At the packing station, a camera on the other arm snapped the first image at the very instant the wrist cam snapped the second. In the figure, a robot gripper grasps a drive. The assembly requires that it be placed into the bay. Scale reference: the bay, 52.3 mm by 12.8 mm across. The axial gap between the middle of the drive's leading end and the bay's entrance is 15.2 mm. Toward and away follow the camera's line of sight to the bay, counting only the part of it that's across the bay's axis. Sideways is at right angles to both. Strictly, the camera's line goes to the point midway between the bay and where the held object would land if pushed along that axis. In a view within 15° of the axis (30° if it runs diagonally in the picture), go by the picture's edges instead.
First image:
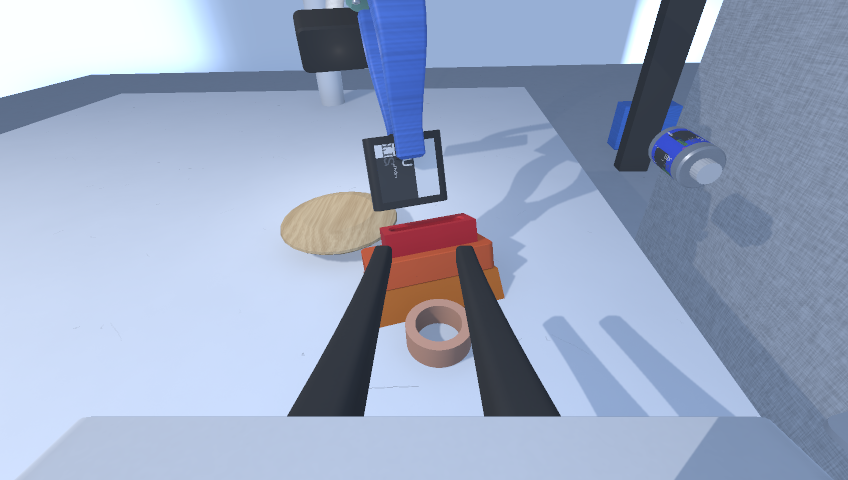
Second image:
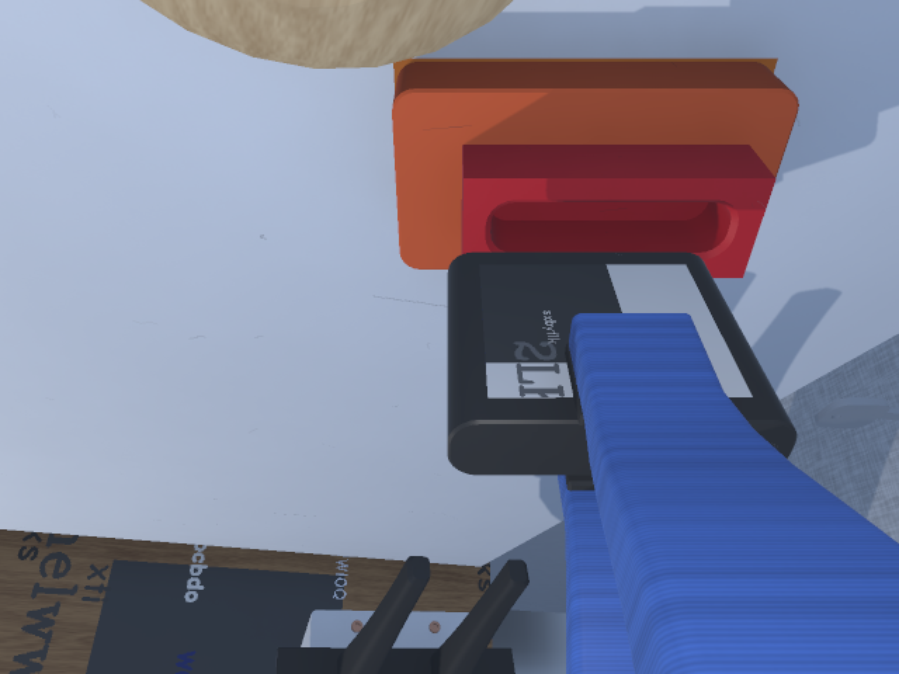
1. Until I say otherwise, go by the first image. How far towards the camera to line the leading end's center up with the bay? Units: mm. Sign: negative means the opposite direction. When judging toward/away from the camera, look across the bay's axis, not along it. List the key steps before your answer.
The first image: leading end at [411, 204], bay at [426, 223]
The second image: leading end at [575, 276], bay at [610, 231]
Let g be the gap along the axis, d the offset away from the first image's camera, and s the offset to the right in the first image
s ≈ -9.2 mm
In the first image it looks 13.8 mm out along the axis: 0.97 g + 0.23 d = 13.8
In the second image it looks 6.2 mm out along the axis: 0.55 g - 0.67 d + 0.5 s = 6.2
Solving: g = 15.1 mm, d = -3.7 mm
So: -3.7

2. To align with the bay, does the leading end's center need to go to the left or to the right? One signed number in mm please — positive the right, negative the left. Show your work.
Leading end at [411, 204], bay at [426, 223]
Gap along the axis ≈ 15.2 mm
Pushed straight in, it lands at [413, 226]
Its miss has a component of 13.1 px to the left
Scale that way ≈ 1.43 px/mm
Offset = 13.1 / 1.43 = 9.2 mm
So: 9.2

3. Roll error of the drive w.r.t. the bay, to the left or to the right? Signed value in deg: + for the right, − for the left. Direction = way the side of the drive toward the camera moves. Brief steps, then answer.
Across its leading end, its midline runs from [374, 211] to [446, 199]
Matched to the bay, that would run from [374, 211] to [446, 199]
So it's rolled about 0°
So: 0

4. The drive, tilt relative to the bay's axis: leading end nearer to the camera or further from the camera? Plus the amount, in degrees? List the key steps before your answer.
If it were straight, the drive would be seen about 80° from end-on
It's seen about 81° from end-on
Its rear end leans 81 - 80 = 1° further from the camera, so its leading end points nearer to the camera
So: nearer, 1°
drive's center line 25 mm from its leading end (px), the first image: [406, 168]
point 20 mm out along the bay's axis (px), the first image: [423, 195]
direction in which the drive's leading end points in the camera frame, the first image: [0.13, 0.96, 0.25]
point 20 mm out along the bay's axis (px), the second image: [629, 284]
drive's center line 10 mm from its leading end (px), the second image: [582, 305]
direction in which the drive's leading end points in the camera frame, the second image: [0.00, -0.62, 0.78]
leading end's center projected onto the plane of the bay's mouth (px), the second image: [565, 237]

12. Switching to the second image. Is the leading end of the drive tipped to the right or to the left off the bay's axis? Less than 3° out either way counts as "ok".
ok

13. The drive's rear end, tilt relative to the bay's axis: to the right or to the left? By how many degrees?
right, 1°
